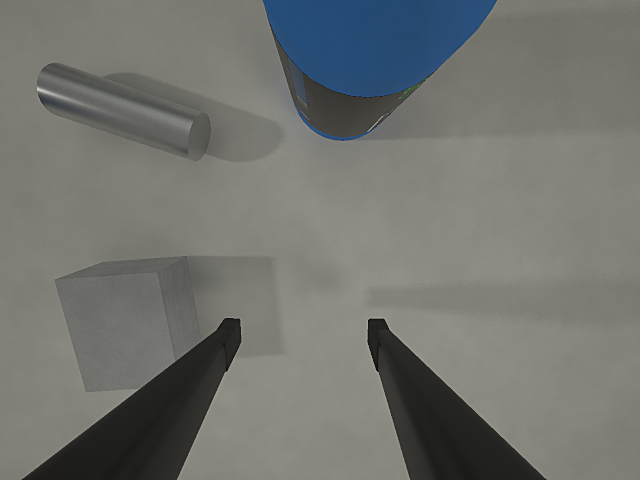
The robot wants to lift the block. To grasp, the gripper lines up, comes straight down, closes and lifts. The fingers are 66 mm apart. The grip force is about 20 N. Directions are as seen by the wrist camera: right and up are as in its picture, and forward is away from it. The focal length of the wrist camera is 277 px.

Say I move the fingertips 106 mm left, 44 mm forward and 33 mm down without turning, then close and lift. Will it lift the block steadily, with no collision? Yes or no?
Yes
